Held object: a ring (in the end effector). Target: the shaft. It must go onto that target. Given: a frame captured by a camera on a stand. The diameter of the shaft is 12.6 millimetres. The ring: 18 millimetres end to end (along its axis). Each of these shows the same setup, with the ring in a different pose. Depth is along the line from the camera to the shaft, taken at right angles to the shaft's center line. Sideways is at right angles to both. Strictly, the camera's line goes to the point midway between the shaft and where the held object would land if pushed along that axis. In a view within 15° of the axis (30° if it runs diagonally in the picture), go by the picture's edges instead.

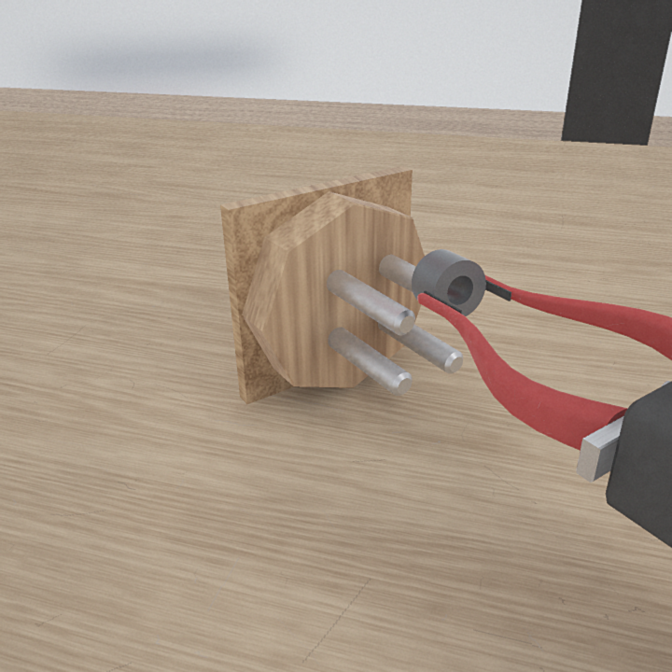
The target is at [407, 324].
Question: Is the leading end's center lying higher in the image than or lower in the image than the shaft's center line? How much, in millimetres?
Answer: 24.6 mm higher
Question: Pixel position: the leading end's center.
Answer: [436, 277]
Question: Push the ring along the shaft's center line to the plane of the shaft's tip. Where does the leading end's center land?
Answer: [432, 275]
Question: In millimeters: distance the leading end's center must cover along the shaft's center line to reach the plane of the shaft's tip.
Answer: 2.8 mm

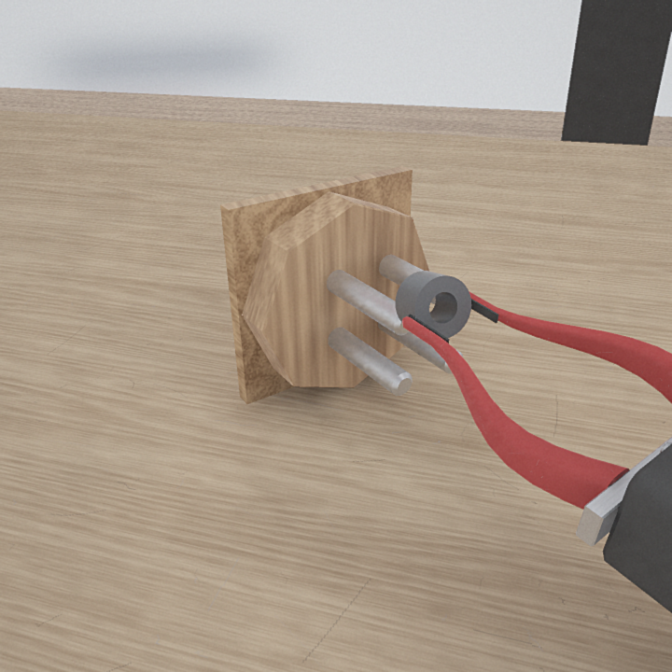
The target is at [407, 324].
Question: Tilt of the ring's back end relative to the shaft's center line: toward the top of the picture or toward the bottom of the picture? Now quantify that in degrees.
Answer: 5° up
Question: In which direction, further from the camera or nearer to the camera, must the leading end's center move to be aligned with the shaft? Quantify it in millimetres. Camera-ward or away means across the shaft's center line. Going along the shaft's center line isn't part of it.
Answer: 9.4 mm further
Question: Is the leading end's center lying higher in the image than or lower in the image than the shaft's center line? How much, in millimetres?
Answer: 12.4 mm higher
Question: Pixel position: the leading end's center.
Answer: [422, 300]
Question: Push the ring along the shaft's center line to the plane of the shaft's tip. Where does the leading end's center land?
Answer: [409, 293]
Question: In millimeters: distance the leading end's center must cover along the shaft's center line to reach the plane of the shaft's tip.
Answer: 9.0 mm

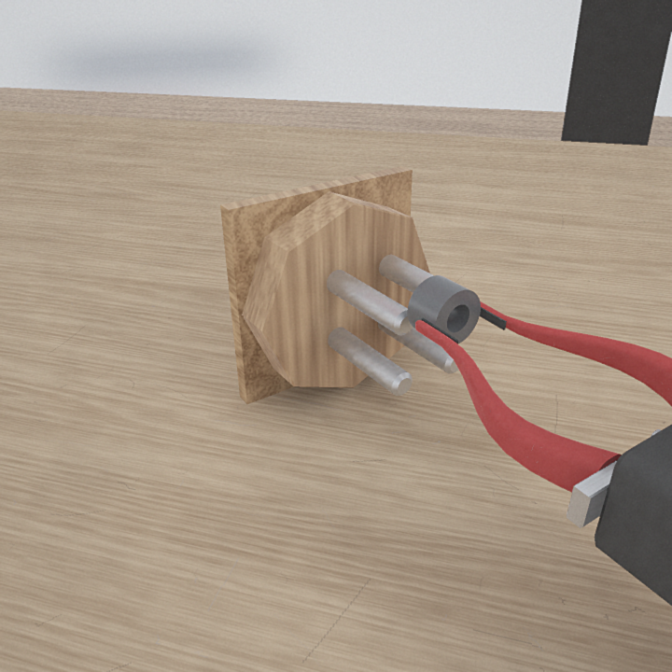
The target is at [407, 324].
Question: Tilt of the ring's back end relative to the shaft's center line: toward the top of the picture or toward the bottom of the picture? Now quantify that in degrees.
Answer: 0°
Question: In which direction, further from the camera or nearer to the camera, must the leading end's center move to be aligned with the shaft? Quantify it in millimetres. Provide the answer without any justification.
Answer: 0.6 mm nearer
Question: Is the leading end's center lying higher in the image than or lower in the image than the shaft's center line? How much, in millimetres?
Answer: 13.5 mm higher
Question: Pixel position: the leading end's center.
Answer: [429, 302]
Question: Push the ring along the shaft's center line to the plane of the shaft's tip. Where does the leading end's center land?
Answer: [423, 299]
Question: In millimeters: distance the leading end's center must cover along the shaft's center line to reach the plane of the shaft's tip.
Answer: 4.5 mm

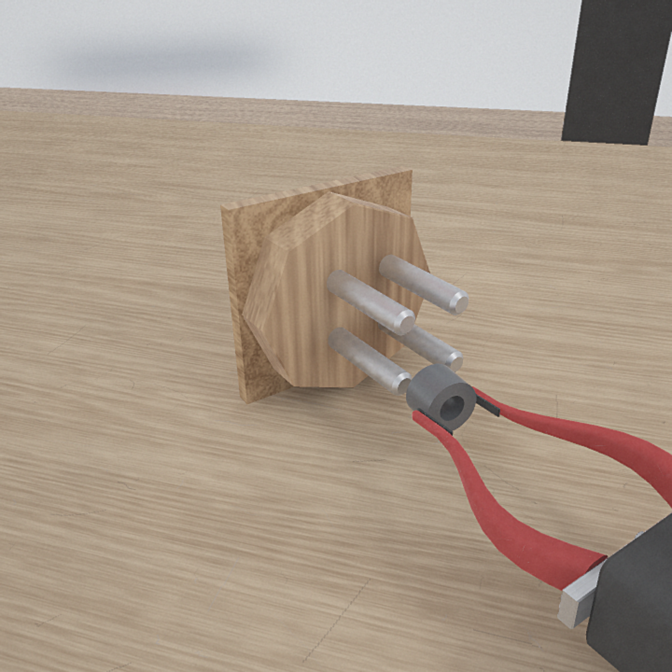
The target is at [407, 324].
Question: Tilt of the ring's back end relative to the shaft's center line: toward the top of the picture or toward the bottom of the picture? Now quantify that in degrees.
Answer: 5° down
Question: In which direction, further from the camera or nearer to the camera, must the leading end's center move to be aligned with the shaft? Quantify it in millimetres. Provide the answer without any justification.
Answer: 25.8 mm nearer
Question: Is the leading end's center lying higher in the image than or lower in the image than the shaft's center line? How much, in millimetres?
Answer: 18.9 mm lower
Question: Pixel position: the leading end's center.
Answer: [429, 388]
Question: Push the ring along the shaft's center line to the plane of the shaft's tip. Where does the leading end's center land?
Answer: [415, 377]
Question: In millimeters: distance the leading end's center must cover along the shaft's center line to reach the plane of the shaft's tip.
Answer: 10.8 mm

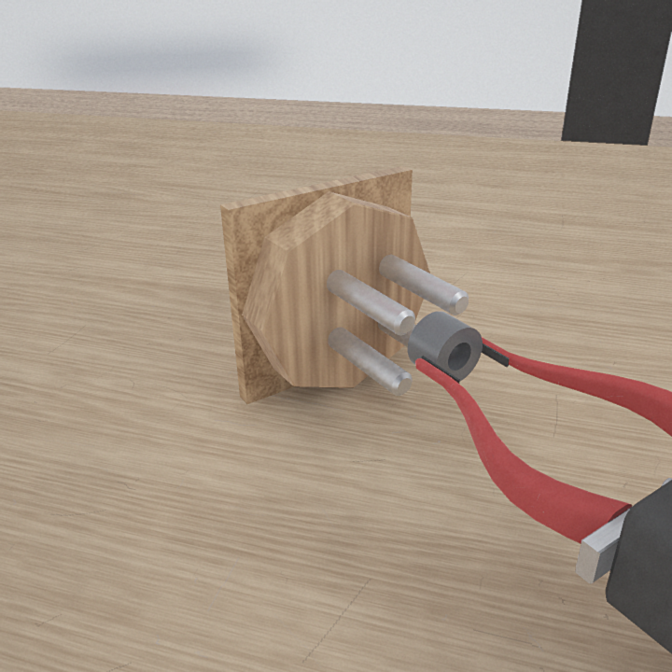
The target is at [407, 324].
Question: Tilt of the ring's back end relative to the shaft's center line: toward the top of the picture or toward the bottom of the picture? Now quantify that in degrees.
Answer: 0°
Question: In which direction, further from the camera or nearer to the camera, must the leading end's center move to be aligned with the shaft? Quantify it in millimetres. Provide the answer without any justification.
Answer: 0.0 mm
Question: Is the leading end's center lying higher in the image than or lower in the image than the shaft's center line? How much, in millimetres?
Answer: 0.0 mm
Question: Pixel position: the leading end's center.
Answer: [430, 338]
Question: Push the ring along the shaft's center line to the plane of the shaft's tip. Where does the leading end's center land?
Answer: [407, 324]
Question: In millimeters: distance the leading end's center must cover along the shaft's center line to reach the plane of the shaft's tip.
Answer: 15.9 mm

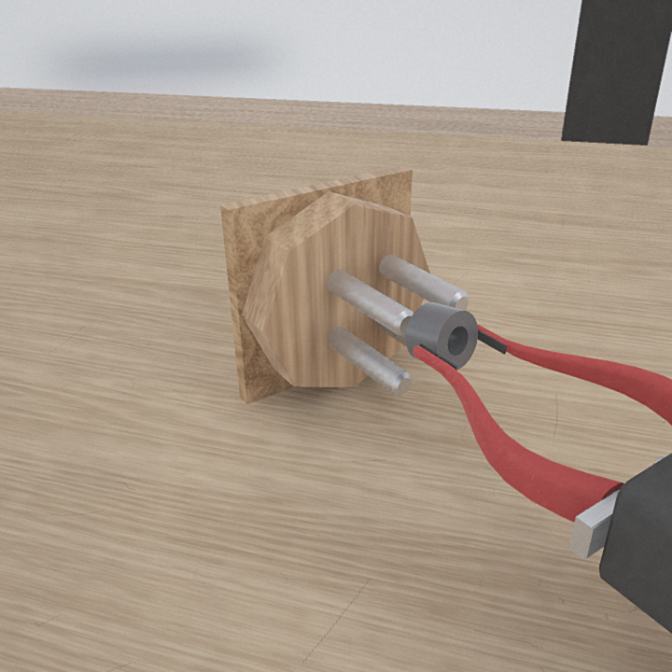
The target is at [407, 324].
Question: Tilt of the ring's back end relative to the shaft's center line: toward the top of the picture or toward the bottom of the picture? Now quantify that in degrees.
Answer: 11° up
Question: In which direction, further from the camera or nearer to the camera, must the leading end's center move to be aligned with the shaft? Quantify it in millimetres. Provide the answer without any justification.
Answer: 1.3 mm nearer
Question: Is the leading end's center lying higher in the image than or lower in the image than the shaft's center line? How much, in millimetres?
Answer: 1.8 mm higher
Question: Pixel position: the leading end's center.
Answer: [426, 331]
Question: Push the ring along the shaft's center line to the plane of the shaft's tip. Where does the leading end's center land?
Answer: [411, 322]
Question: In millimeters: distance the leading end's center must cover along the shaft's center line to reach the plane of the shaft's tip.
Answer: 10.6 mm

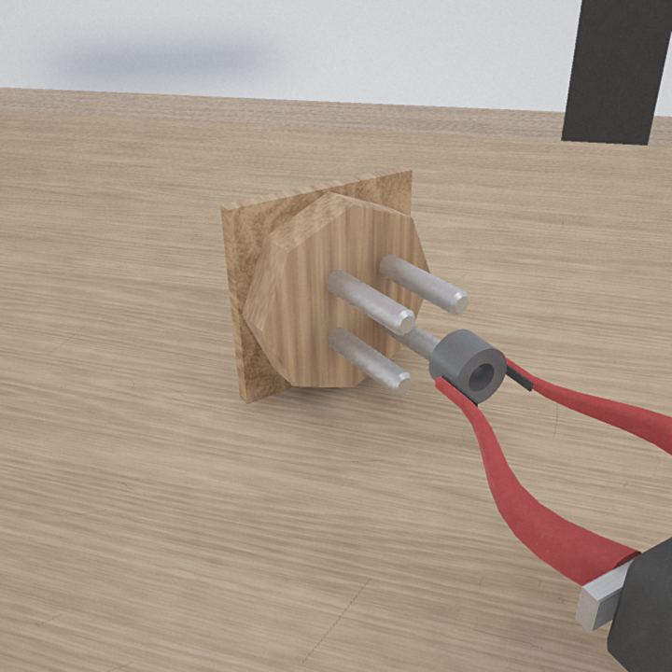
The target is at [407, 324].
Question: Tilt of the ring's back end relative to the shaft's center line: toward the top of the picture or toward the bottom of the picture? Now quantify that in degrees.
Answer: 4° down
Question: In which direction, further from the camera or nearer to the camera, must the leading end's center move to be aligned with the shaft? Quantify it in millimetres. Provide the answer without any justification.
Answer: 3.2 mm nearer
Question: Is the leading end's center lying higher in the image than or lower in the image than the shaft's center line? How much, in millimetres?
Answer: 1.3 mm lower
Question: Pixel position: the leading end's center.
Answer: [453, 356]
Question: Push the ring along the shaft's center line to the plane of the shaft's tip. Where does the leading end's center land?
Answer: [409, 329]
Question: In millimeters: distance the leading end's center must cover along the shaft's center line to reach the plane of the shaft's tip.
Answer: 29.4 mm

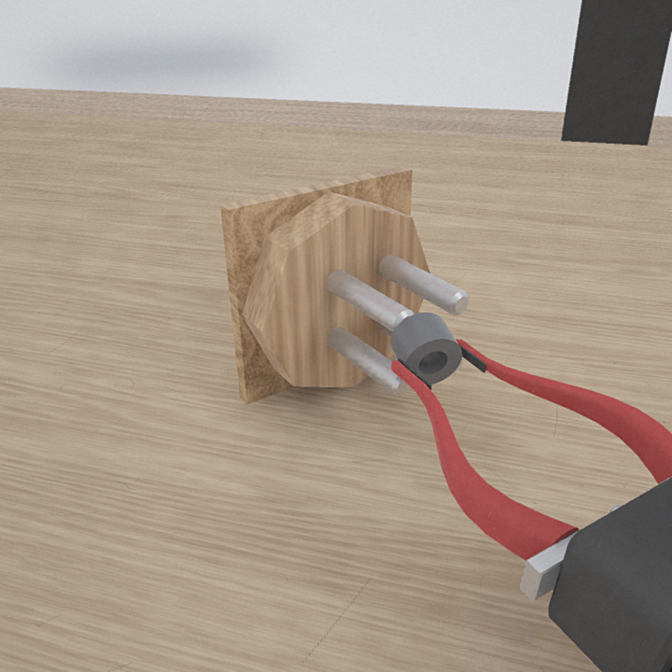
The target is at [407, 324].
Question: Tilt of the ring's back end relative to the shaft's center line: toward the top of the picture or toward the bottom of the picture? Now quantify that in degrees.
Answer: 21° down
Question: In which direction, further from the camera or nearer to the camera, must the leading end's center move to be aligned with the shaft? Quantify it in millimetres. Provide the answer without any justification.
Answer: 0.7 mm further
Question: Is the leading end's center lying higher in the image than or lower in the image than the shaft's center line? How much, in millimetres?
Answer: 1.7 mm lower
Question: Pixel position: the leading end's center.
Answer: [417, 335]
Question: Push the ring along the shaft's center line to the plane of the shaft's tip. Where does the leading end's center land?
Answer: [404, 327]
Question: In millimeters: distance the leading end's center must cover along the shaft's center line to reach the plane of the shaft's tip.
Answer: 9.4 mm
